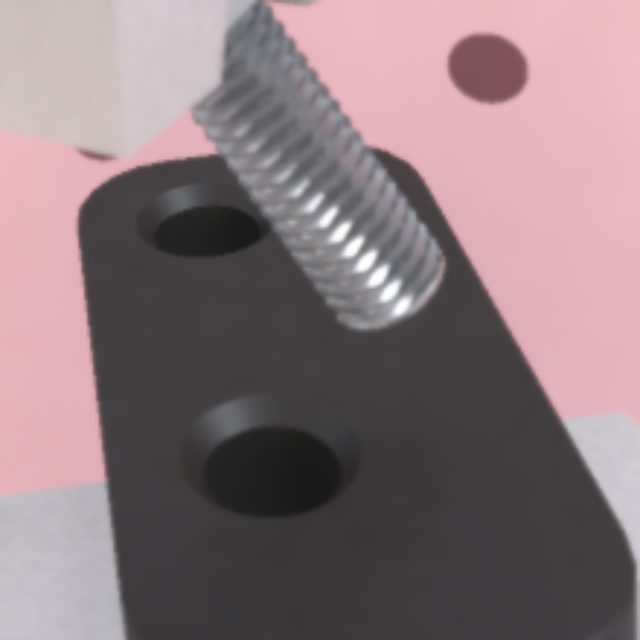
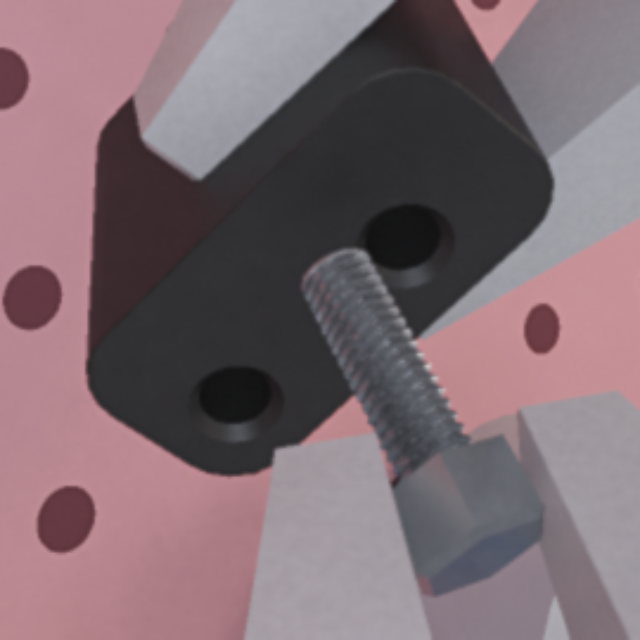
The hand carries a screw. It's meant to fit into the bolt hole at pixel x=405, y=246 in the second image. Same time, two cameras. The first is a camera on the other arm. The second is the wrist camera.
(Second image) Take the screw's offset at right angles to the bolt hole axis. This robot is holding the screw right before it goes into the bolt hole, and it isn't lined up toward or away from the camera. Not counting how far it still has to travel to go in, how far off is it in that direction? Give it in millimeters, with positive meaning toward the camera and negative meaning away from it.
+4.3 mm

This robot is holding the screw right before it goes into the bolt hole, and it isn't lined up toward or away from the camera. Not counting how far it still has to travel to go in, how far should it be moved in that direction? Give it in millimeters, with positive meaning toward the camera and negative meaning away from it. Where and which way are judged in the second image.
-4.3 mm

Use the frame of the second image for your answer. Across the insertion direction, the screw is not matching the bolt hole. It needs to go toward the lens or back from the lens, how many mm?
Back from the lens, 4.3 mm.

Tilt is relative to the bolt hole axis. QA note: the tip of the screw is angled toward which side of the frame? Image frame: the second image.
Left

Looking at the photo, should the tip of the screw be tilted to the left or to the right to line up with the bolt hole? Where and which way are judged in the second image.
To the right.

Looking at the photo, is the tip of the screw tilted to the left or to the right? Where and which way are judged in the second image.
To the left.

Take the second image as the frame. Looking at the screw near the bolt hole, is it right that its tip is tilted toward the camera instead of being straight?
Yes

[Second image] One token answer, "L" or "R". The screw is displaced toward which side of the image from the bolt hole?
L

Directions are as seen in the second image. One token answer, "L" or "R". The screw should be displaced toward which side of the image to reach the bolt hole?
R

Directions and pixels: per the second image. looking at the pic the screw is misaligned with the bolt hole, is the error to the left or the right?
to the left
